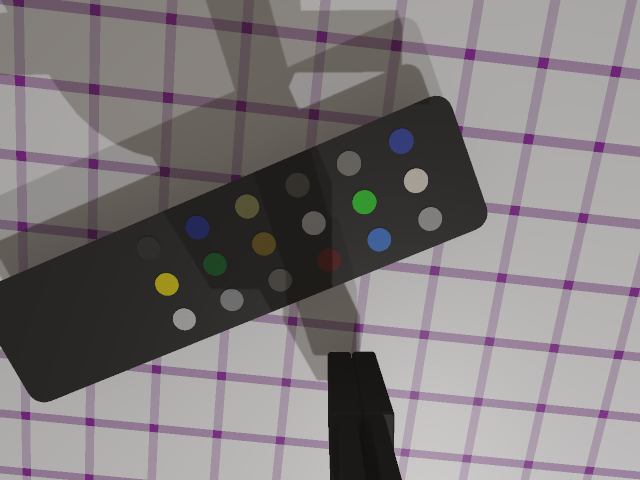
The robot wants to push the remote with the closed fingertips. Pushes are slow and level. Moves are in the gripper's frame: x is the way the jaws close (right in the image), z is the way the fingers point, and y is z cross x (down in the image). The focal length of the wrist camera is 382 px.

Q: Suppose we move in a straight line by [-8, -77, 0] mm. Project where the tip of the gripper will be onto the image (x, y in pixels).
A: [325, 145]

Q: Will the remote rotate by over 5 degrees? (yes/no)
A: yes

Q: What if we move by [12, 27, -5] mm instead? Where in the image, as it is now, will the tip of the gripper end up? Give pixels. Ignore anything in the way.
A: [388, 470]

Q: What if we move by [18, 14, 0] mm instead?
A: [404, 423]
